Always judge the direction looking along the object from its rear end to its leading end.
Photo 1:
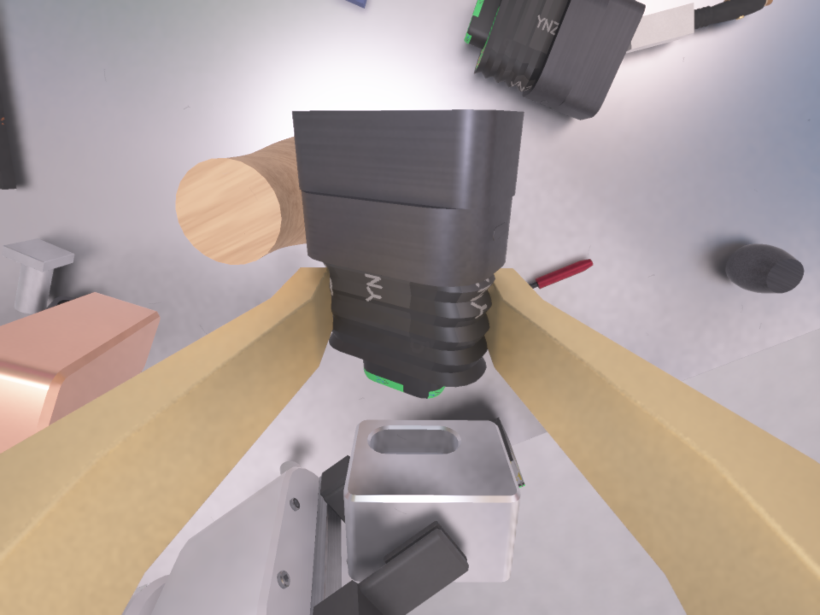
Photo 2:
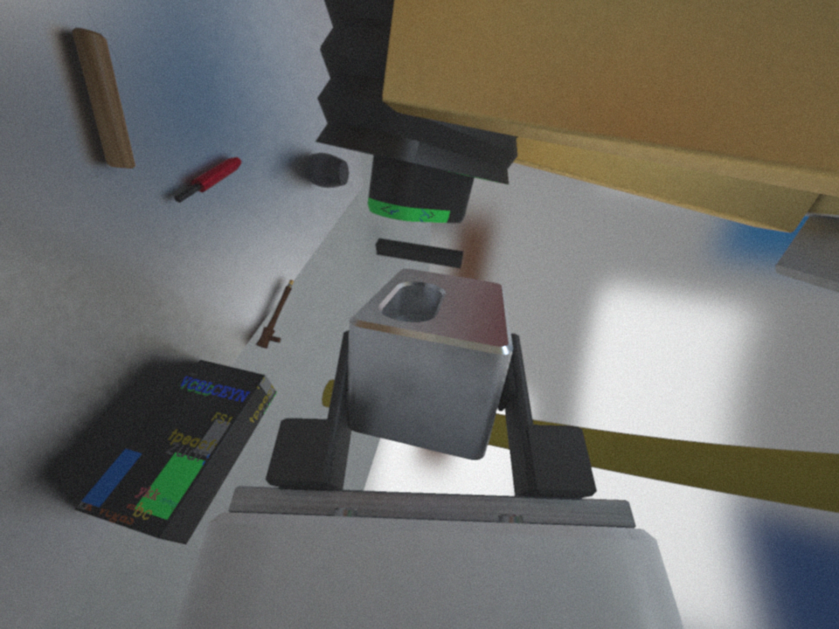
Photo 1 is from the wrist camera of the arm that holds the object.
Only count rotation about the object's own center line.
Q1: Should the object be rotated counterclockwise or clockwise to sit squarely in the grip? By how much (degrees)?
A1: counterclockwise, 31 deg

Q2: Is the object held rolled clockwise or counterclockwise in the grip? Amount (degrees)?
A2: clockwise, 31 deg
